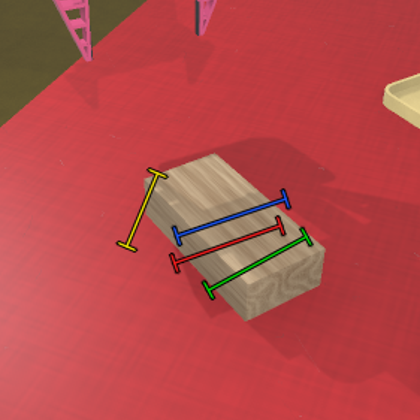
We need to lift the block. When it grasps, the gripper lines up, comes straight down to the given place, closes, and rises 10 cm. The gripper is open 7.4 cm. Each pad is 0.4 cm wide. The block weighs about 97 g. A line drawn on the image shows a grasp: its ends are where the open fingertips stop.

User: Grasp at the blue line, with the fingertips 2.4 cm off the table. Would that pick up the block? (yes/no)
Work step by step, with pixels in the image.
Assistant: Open fingertips: (177, 235) and (285, 199)
Way in: clear.
The fingers overlap it by 0.4 cm from their tips.
Width at the pads: 5.2 cm
Once gripped, the pads press on it about 5° from head-on.
Weight: about 97 g
Center of mass: (228, 230), 0.1 cm horizontally from the middle of where it's gripped
The pads can hold that.
Answer: yes
